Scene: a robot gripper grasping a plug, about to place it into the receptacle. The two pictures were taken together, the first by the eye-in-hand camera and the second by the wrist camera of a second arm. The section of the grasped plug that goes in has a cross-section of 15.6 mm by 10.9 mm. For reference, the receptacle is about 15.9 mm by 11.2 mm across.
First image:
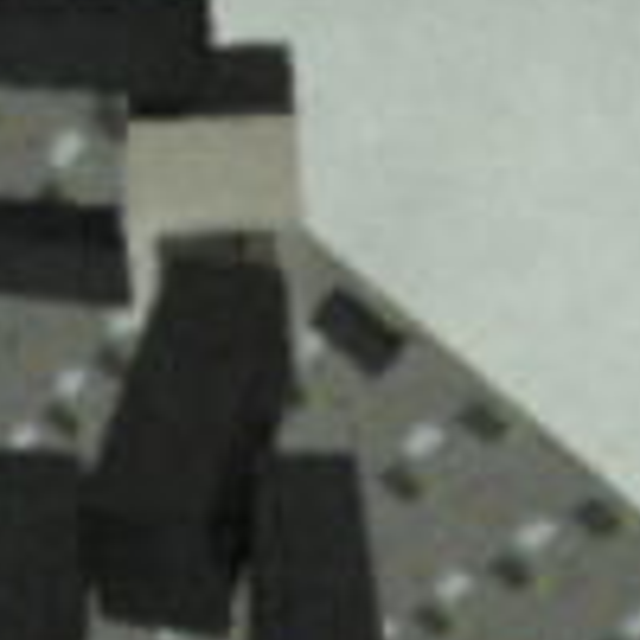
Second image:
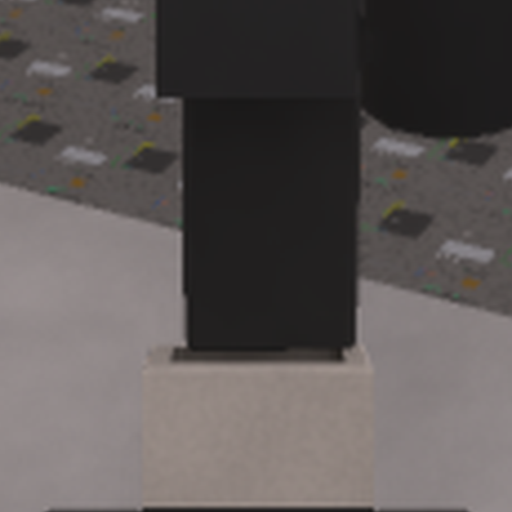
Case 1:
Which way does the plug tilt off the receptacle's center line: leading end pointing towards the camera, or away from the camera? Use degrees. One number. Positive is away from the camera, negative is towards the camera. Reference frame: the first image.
-1

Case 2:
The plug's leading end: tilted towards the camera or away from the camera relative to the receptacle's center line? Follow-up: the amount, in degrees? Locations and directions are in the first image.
1 degree towards

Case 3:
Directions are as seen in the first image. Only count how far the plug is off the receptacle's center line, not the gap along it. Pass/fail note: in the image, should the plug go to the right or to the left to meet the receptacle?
To the left

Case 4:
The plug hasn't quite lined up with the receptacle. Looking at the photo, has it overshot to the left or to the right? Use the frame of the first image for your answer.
It has overshot to the right.

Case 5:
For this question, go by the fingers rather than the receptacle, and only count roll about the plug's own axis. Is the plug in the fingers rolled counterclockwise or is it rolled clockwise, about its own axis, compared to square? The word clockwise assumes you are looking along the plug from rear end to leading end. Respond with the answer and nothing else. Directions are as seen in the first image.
Counterclockwise

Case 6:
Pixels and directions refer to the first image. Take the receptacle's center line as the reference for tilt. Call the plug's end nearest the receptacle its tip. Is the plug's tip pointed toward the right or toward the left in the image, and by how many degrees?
Toward the right, 15°

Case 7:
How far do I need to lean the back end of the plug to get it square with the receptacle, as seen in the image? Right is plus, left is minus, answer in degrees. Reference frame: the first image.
15°

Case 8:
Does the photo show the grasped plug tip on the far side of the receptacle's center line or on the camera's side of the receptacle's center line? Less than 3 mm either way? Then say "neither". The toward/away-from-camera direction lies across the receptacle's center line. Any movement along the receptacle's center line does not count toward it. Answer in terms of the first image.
neither

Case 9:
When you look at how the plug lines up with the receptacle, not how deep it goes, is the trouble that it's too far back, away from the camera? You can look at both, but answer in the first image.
Yes

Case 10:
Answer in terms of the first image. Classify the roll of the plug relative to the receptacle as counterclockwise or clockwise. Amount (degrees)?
3 degrees counterclockwise

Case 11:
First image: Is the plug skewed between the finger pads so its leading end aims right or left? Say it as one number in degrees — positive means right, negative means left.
15

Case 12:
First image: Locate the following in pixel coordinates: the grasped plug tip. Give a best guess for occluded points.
(234, 316)

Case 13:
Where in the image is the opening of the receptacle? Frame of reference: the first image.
(219, 292)

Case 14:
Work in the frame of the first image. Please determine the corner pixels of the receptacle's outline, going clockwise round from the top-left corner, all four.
(152, 234), (277, 228), (282, 346), (165, 351)

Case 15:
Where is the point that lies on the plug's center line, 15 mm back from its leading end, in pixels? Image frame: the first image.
(193, 442)

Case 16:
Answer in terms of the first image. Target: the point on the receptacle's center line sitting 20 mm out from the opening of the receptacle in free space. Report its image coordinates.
(223, 464)

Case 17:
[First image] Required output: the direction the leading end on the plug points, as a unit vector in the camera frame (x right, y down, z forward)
[0.27, -0.73, 0.63]

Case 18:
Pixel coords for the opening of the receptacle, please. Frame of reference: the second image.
(257, 354)

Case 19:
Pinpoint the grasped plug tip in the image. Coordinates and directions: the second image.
(268, 329)

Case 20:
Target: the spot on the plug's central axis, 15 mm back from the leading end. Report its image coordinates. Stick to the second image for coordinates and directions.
(269, 176)

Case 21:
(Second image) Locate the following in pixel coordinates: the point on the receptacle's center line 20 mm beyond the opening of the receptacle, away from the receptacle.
(257, 139)

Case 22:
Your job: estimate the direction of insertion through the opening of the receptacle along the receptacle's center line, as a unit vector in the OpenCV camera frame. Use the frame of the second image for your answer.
[0.00, 1.00, 0.06]

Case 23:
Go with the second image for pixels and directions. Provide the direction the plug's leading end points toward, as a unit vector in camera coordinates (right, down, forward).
[0.00, 0.95, 0.31]

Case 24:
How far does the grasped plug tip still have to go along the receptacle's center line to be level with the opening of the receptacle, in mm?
2 mm

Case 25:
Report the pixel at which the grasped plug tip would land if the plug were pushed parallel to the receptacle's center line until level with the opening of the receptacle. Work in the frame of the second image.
(268, 353)

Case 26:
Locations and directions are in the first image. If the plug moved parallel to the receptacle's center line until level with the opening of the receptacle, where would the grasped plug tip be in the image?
(233, 299)

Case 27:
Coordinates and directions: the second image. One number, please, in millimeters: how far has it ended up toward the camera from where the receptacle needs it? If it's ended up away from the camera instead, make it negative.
-1 mm
